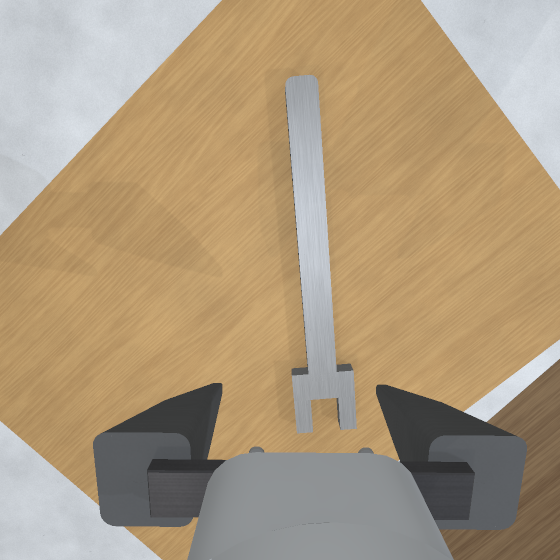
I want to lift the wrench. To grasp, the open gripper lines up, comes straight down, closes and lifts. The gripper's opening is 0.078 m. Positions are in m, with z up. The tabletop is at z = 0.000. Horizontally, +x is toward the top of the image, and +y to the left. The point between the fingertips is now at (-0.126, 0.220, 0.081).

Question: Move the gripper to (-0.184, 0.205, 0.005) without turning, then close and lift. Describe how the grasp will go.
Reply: It swings in the fingers, since they grip too far from its center of mass.

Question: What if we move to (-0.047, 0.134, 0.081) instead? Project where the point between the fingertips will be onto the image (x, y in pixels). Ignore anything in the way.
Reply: (486, 233)

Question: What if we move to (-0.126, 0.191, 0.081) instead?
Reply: (356, 388)

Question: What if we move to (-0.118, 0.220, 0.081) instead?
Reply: (299, 374)

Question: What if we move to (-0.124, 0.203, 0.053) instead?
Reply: (325, 362)
